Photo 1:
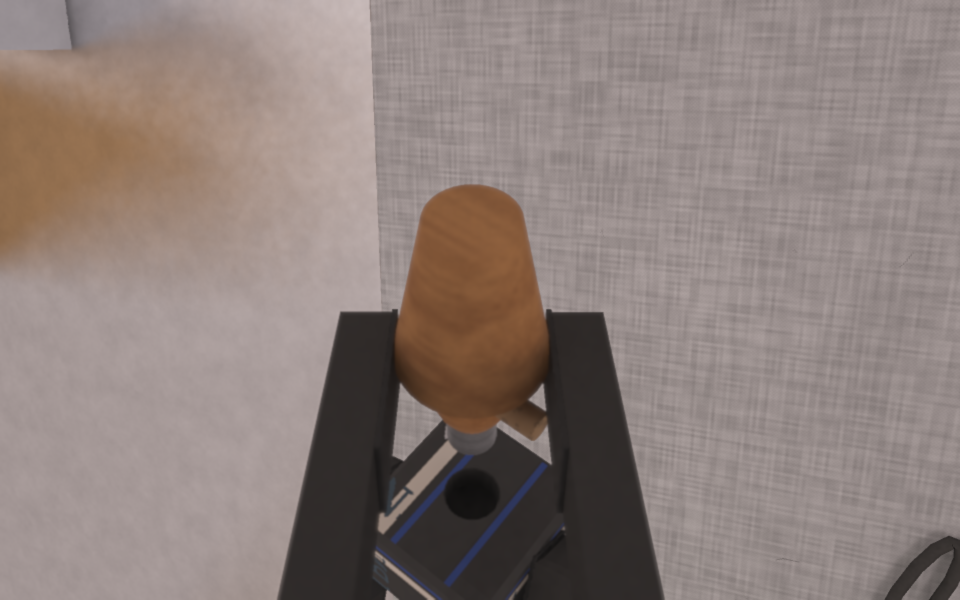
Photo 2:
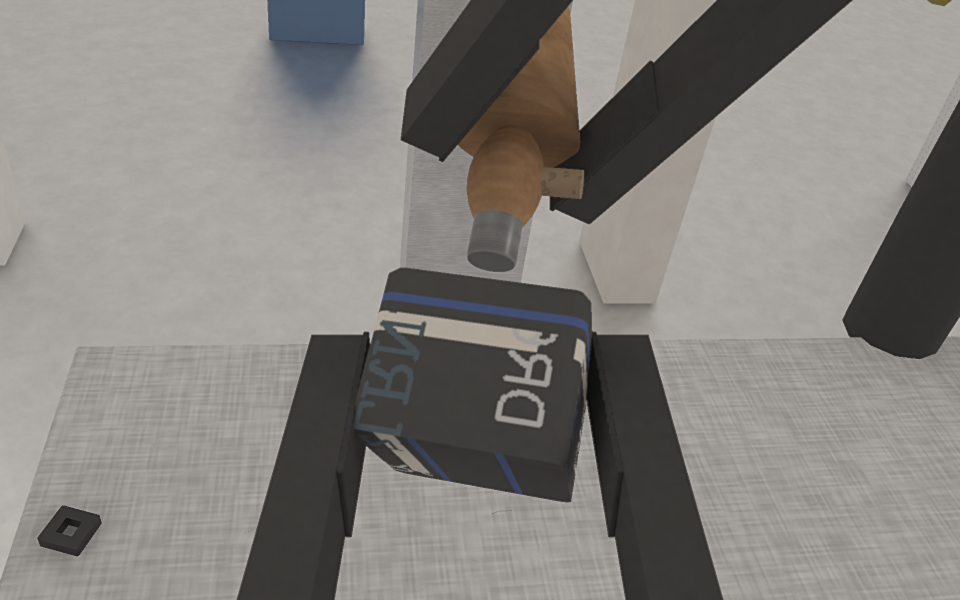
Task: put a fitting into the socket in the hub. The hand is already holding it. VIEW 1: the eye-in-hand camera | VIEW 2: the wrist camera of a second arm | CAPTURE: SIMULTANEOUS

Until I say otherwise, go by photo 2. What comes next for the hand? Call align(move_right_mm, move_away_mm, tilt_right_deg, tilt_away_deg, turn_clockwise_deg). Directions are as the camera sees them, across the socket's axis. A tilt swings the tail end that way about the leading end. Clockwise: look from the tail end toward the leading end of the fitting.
align(3.0, -5.1, 1, 0, 0)
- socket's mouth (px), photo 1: (472, 493)
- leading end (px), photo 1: (471, 434)
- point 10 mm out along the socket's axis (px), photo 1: (473, 468)
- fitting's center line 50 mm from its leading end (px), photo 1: (472, 245)
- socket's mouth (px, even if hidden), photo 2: (497, 317)
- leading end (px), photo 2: (490, 262)
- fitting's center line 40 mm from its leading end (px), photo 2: (525, 75)
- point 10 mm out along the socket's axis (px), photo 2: (508, 263)
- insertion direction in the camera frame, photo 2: [-0.20, 0.91, -0.35]
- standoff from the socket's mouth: 12 mm
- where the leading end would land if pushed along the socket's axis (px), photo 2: (477, 324)
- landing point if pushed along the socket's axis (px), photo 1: (470, 465)
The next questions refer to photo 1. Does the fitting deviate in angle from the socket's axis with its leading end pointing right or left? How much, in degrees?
right, 1°
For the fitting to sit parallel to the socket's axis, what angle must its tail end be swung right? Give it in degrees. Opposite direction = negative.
1
